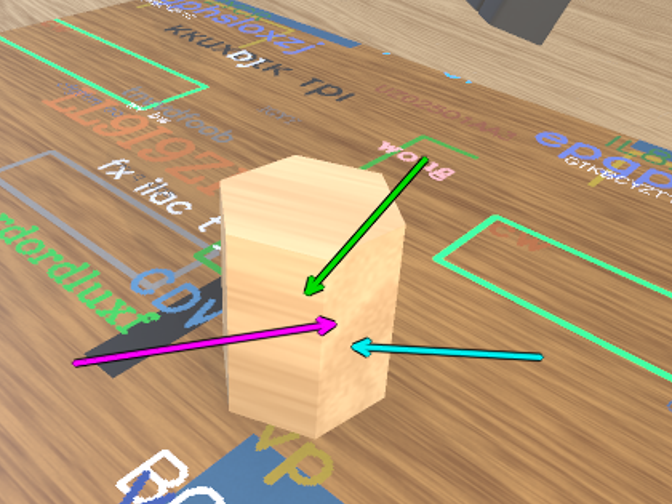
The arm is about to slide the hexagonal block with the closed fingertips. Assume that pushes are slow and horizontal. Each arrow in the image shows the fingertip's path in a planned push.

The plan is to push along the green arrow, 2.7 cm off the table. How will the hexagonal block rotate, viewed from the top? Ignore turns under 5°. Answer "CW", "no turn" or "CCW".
CW
